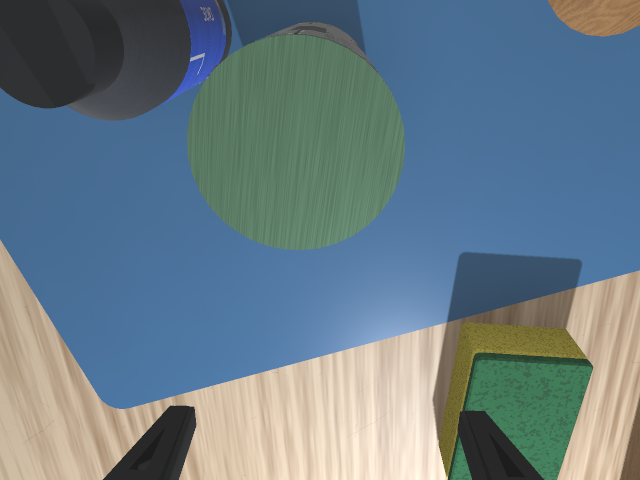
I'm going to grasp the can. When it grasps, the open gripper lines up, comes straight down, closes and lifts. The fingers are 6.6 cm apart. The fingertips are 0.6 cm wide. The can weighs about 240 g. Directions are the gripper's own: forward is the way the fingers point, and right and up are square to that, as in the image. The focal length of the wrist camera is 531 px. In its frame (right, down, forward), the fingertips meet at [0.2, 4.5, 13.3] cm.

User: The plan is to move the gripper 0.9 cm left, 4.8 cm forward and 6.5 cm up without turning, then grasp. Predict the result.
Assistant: It's held firmly, and lifts cleanly.
